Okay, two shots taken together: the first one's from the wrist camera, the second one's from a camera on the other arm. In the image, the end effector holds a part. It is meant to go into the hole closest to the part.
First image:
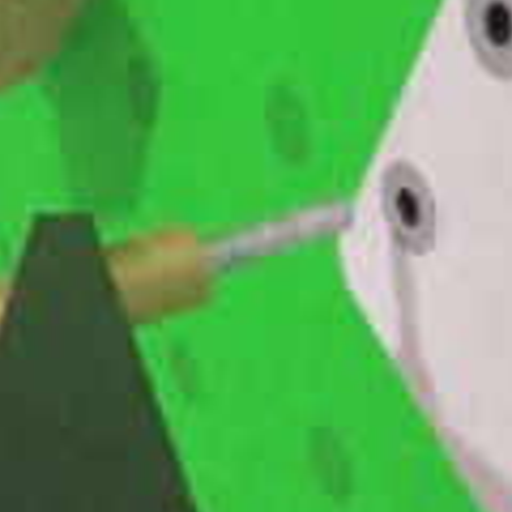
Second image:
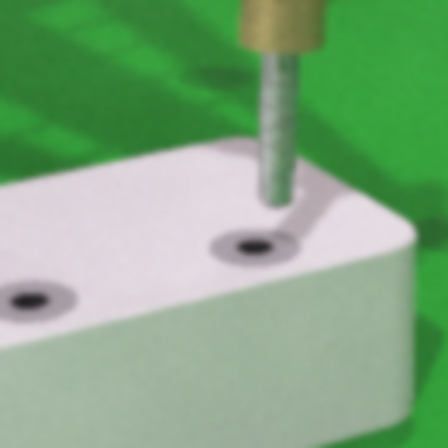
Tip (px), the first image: (347, 210)
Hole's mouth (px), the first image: (408, 208)
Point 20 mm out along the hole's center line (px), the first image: (237, 255)
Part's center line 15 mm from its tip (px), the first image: (218, 253)
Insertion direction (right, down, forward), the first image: [0.91, -0.24, 0.34]
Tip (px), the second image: (275, 204)
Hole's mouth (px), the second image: (255, 247)
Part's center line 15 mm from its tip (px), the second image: (280, 70)
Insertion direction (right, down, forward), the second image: [0.04, 0.94, 0.33]
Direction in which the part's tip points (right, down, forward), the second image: [-0.01, 0.96, 0.28]
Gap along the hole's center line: 5.7 mm
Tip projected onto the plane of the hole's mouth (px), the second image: (275, 253)
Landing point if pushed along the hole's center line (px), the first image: (393, 197)

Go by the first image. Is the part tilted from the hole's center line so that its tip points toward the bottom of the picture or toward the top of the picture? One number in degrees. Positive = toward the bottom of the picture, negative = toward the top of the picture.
-3.3

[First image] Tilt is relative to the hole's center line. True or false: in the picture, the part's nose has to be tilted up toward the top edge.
False

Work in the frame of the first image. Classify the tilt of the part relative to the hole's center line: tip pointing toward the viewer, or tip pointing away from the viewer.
Toward

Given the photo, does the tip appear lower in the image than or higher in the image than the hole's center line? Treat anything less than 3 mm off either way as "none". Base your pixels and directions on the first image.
none

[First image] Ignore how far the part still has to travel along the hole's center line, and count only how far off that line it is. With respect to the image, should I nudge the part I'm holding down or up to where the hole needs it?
down

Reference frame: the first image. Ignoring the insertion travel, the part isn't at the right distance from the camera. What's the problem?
It's too far from the camera.

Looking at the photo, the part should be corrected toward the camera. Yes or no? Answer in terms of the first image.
Yes
